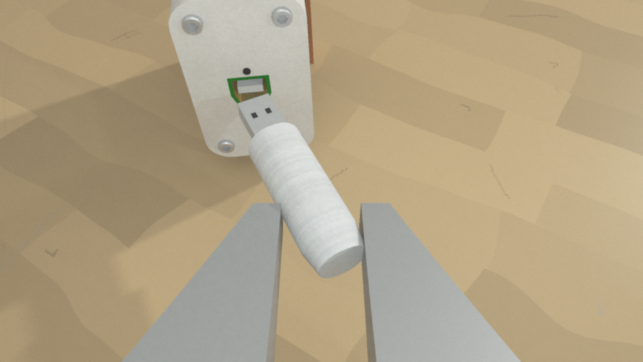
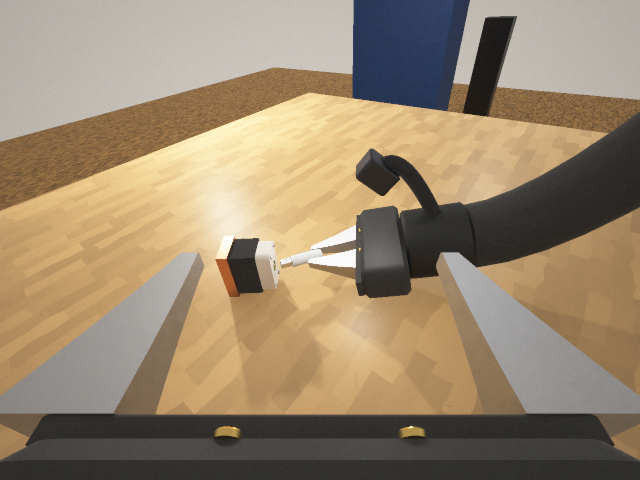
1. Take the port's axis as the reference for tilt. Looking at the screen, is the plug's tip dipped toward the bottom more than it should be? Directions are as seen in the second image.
Yes

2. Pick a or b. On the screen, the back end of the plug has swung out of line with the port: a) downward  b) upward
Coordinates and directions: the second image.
b

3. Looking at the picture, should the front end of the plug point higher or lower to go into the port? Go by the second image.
higher

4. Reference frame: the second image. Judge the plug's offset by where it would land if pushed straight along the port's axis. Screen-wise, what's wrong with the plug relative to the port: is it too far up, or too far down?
It's too far up on the screen.

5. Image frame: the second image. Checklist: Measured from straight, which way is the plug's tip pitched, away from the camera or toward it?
The tip is pitched 15.6° toward the camera.
